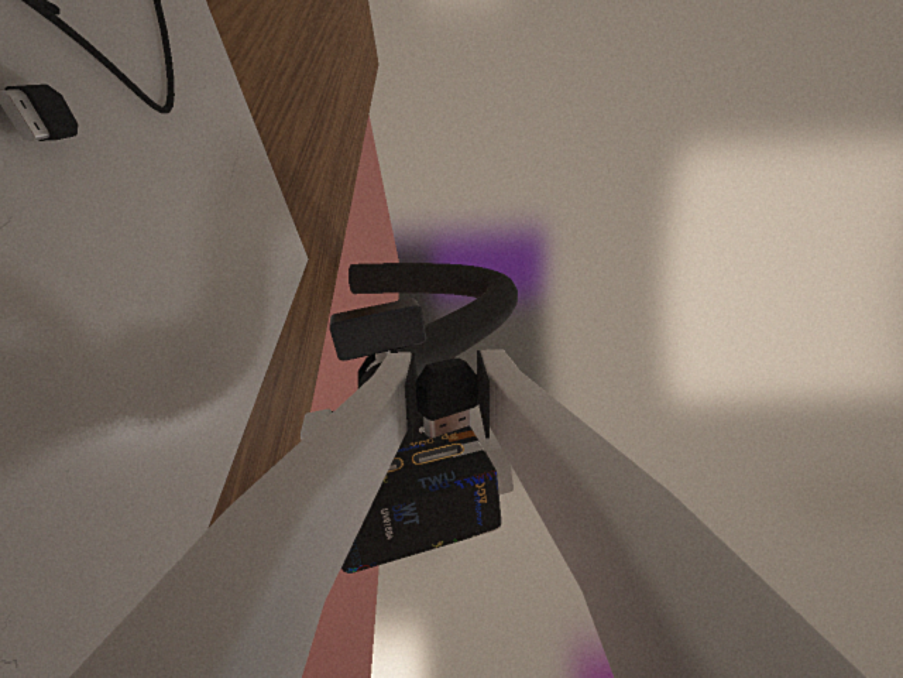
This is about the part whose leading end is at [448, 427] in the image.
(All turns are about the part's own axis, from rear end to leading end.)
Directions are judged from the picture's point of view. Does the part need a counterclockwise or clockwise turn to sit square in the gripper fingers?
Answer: clockwise
